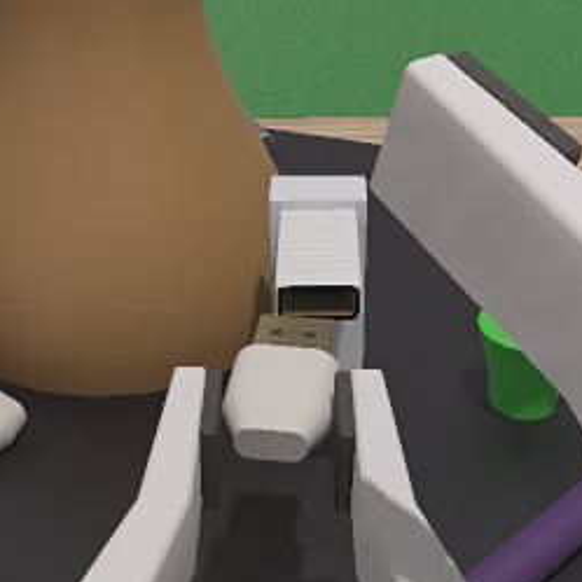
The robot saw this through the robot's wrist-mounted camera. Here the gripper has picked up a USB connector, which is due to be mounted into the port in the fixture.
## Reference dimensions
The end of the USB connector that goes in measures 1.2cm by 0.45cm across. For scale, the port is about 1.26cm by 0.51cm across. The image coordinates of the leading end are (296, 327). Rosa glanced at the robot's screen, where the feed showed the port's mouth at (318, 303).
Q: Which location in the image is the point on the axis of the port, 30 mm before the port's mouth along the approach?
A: (318, 401)
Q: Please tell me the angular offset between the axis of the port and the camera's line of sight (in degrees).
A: 30.0
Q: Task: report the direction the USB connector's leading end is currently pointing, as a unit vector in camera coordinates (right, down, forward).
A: [0.12, -0.56, 0.82]
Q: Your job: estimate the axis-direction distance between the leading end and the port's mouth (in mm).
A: 12.7
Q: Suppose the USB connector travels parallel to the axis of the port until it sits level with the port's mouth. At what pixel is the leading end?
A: (297, 289)
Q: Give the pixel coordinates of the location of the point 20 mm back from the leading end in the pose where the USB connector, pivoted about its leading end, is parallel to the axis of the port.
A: (294, 397)
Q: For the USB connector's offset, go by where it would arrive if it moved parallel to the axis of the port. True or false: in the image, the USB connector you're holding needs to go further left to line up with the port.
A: False
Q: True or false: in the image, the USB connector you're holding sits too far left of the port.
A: True
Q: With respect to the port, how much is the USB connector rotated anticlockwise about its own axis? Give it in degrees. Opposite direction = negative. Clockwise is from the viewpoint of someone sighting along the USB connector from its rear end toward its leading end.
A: -2.1
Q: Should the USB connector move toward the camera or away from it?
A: away
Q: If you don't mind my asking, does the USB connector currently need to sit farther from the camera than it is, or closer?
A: farther
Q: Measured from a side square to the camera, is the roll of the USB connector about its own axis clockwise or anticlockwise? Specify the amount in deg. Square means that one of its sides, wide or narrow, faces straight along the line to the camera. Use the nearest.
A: 9.3 degrees anticlockwise
